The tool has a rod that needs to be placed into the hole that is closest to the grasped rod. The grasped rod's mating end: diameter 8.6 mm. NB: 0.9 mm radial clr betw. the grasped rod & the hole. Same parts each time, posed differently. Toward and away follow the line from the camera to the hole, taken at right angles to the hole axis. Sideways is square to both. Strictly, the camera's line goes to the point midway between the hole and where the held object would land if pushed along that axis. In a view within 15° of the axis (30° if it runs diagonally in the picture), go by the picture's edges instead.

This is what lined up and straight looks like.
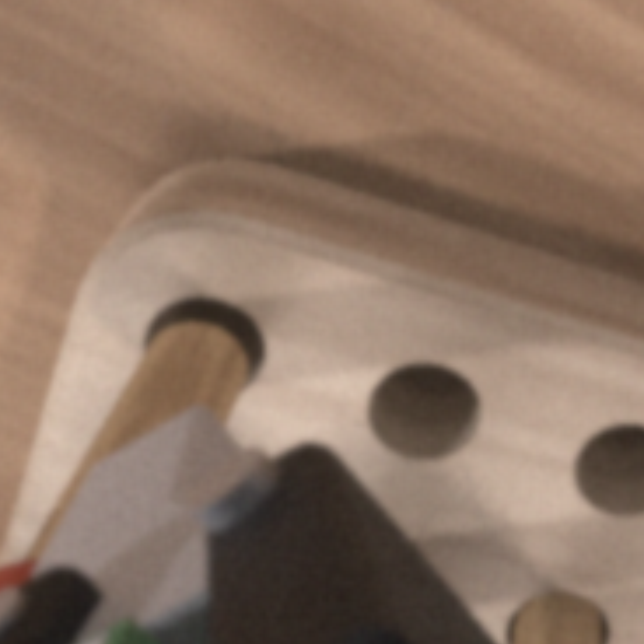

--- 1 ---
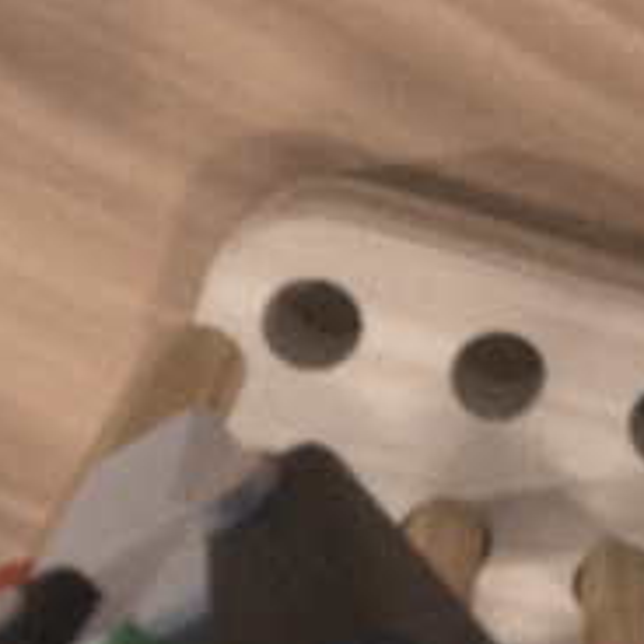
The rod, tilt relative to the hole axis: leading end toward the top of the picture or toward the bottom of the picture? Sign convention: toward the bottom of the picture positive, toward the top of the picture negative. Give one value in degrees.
-8
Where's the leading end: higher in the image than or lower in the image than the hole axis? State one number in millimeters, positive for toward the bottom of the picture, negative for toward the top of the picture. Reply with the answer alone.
-5
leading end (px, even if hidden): (198, 362)
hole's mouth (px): (312, 324)
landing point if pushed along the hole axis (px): (261, 281)

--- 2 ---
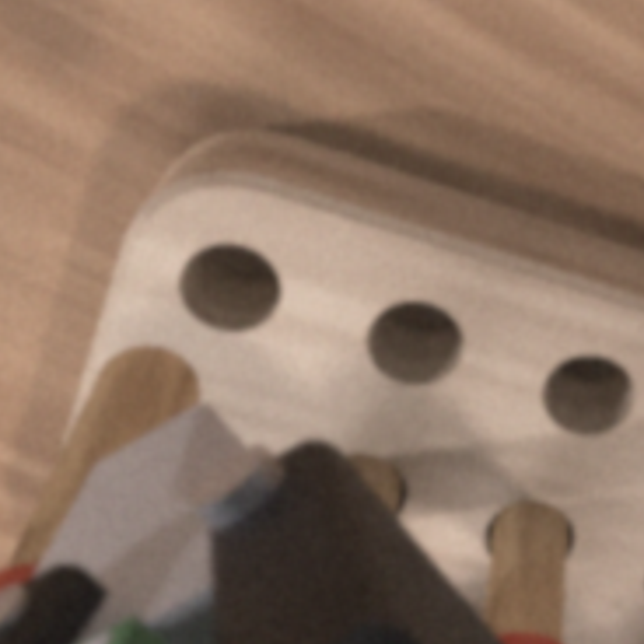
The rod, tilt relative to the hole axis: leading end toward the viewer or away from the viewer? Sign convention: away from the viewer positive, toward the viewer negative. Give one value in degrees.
5
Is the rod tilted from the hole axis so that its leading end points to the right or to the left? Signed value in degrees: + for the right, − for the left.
-3
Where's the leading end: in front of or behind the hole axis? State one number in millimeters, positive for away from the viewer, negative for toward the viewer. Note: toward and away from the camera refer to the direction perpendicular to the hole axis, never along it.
-3
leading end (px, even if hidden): (149, 386)
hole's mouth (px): (230, 288)
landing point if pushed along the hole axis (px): (224, 252)

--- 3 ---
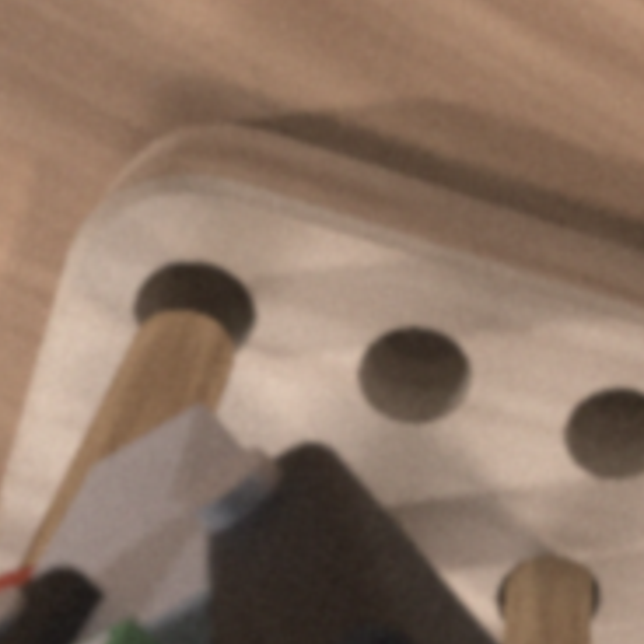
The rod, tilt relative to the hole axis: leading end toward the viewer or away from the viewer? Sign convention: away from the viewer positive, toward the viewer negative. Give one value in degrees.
-1
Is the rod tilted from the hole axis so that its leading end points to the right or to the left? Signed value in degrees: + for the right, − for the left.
-2
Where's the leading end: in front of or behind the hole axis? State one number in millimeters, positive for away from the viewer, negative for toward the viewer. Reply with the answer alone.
1
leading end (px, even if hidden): (185, 350)
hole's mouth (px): (195, 312)
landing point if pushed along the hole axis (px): (196, 327)

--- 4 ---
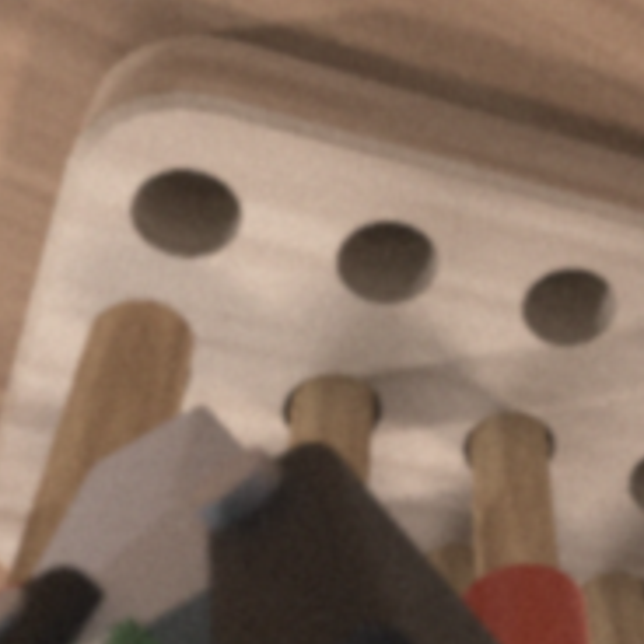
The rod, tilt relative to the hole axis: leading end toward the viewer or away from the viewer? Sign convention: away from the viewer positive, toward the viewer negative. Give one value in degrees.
3
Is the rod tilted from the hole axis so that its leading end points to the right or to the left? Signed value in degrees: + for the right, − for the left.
0
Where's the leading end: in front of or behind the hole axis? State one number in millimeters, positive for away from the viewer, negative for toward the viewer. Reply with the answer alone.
-1
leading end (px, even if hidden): (142, 337)
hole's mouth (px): (186, 213)
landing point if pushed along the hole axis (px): (178, 203)

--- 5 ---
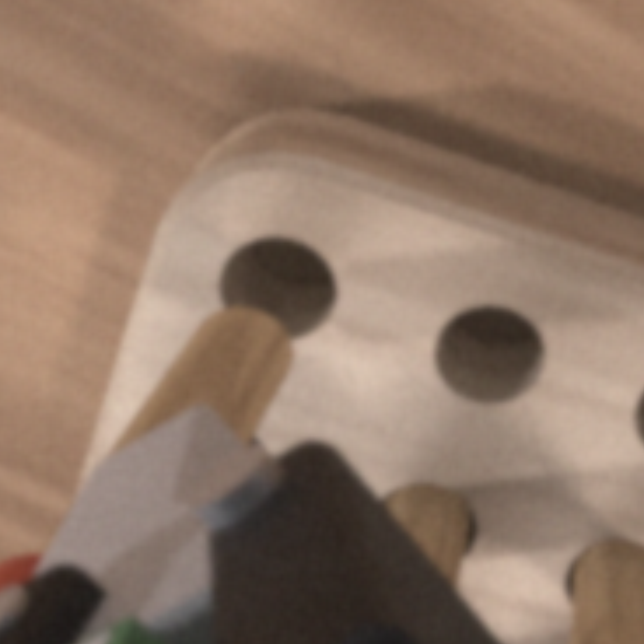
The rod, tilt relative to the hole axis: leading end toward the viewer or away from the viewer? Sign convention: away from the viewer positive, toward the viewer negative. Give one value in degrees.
-5
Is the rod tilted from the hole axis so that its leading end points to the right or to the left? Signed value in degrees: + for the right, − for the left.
2
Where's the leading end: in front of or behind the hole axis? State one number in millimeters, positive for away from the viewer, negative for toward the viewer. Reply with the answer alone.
3
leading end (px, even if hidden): (246, 346)
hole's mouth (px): (278, 289)
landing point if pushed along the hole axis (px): (262, 315)

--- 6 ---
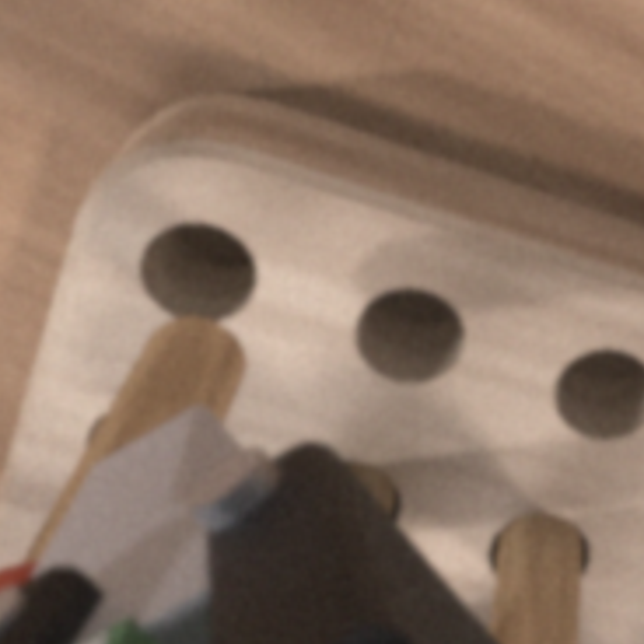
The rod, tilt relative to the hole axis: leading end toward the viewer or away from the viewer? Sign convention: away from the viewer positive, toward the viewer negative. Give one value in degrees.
0
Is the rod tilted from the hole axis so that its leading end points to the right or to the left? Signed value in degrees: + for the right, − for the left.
0
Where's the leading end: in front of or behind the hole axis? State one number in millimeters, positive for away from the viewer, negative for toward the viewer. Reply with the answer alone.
2
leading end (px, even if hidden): (197, 356)
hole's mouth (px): (199, 273)
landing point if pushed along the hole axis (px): (224, 303)

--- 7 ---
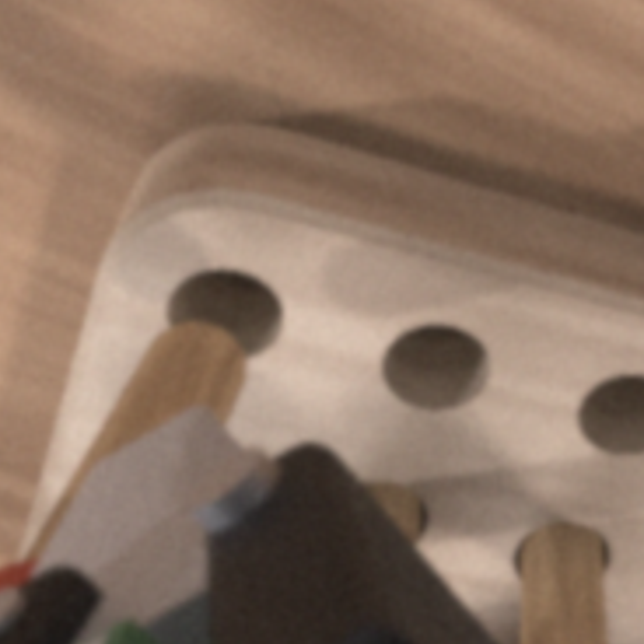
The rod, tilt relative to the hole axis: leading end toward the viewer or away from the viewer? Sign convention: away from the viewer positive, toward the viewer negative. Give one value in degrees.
7
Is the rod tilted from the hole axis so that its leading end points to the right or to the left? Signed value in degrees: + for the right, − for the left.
5
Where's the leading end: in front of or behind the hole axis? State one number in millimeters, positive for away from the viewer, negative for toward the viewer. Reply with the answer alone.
-1
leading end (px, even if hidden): (198, 362)
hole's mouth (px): (225, 315)
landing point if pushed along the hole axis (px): (216, 304)
